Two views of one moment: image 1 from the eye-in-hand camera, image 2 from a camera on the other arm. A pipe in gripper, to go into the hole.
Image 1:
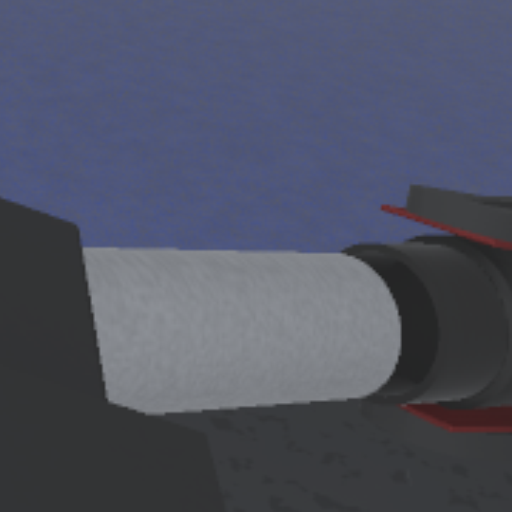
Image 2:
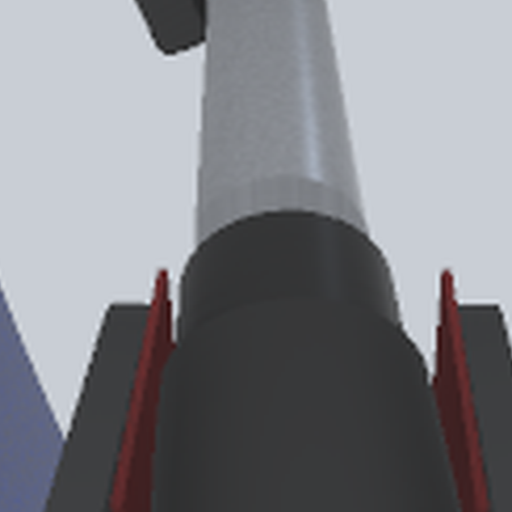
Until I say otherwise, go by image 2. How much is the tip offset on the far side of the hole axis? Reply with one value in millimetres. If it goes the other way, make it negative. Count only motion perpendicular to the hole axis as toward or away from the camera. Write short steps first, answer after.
Image 2: tip at [281, 247], hole at [286, 296]
Image 1: tip at [339, 324], hole at [375, 322]
Let g be the gap along the axis, d the offset away from image 2's camera, and s the offset to the right in image 2
s ≈ -0.1 mm
In image 2 it looks 5.7 mm out along the axis: 0.65 g - 0.76 d = 5.7
In image 1 it looks 5.0 mm out along the axis: 0.6 g + 0.73 d - 0.33 s = 5.0
Solving: g = 8.5 mm, d = -0.2 mm
Final answer: -0.2

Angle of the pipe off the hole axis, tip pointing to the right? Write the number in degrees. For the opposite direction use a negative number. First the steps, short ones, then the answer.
Tip at [281, 247]
50 mm back along its center line: [269, 51]
If it were straight, that would be at [267, 52]
The difference has a component of 2.4 px to the right
At about 6.32 px/mm, that's 2.4 / 6.32 = 0.4 mm
Its back end leans asin(0.4 / 50) = 0° that way
Final answer: 0
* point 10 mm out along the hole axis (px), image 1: [332, 324]
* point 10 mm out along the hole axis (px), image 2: [281, 241]
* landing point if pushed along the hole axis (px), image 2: [285, 295]
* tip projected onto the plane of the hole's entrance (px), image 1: [376, 323]
